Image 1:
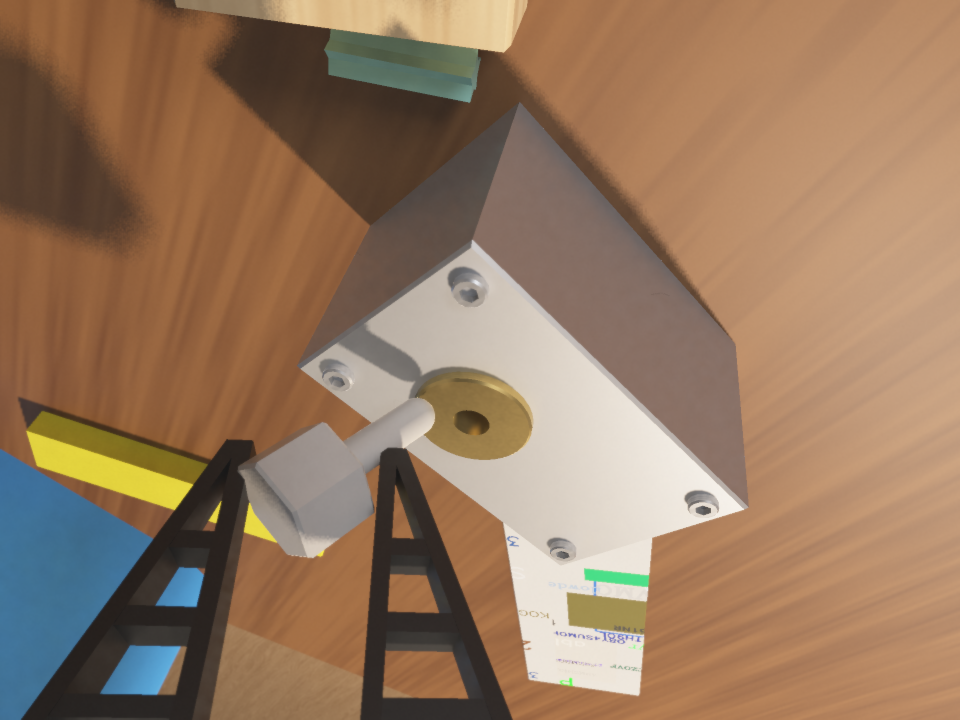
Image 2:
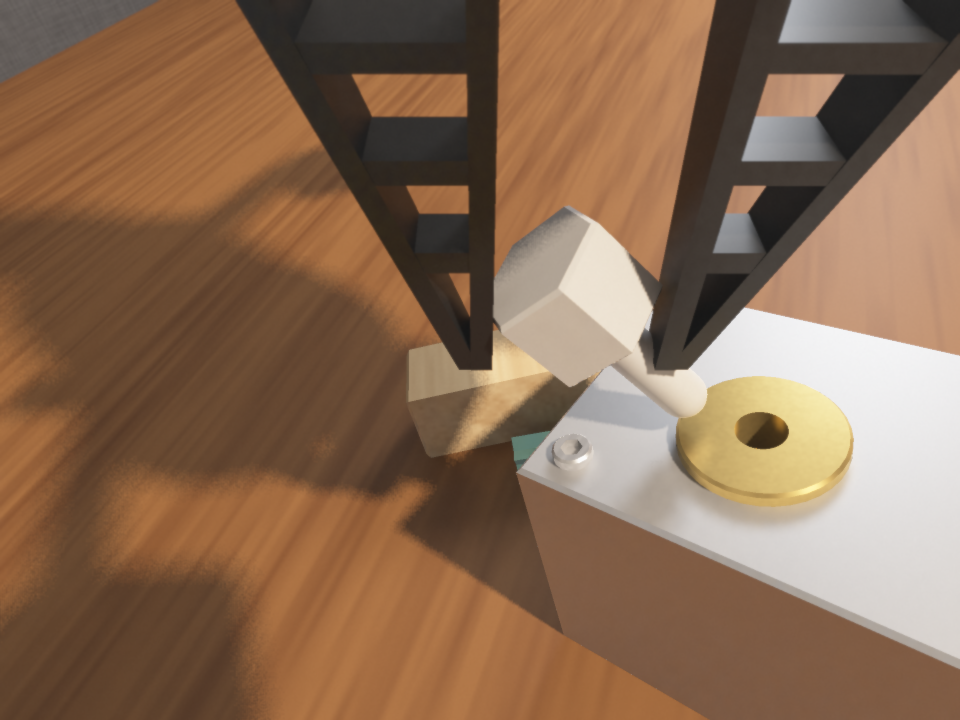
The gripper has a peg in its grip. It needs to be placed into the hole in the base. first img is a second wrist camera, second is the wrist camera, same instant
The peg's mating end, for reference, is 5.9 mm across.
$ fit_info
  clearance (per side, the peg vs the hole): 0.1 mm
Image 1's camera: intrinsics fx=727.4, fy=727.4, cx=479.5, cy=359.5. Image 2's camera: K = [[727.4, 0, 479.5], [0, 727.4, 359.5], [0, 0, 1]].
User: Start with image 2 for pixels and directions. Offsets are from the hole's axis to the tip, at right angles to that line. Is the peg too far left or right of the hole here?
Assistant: left
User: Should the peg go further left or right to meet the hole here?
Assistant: right
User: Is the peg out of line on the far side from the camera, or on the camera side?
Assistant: On the far side from the camera, 2.1 mm.
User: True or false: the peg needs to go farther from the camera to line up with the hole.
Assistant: False
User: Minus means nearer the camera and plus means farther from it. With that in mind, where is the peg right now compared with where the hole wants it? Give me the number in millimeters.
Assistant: +2.1 mm
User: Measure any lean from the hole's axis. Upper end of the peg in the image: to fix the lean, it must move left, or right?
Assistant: right
